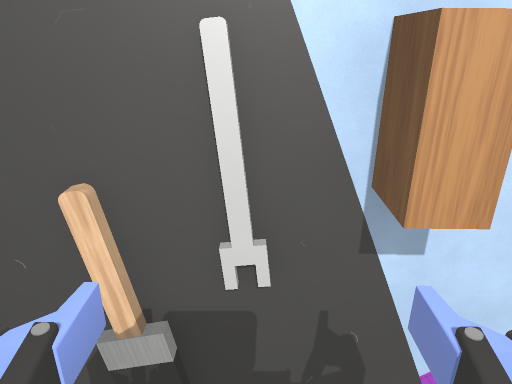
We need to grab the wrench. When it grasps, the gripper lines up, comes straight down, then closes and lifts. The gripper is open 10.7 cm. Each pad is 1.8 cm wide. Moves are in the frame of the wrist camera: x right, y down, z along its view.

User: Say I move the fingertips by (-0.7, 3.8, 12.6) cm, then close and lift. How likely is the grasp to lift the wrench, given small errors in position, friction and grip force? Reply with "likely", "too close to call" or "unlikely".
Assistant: unlikely

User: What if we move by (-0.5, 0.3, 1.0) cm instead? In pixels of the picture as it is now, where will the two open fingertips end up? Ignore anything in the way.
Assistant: (100, 303) and (387, 306)

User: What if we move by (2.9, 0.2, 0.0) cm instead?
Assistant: (185, 309) and (495, 313)

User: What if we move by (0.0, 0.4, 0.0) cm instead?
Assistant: (102, 314) and (411, 318)

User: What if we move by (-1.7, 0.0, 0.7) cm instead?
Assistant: (63, 299) and (357, 302)

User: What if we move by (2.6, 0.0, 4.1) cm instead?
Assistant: (195, 277) and (429, 279)
